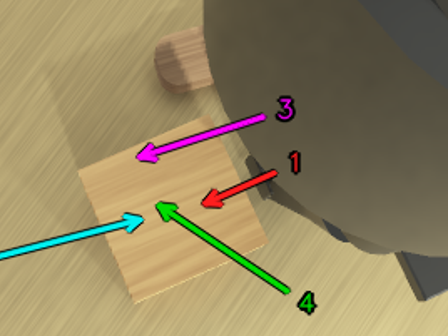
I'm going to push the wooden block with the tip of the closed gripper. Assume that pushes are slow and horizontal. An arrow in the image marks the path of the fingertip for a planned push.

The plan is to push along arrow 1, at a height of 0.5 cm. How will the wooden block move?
It slides along with almost no turn.
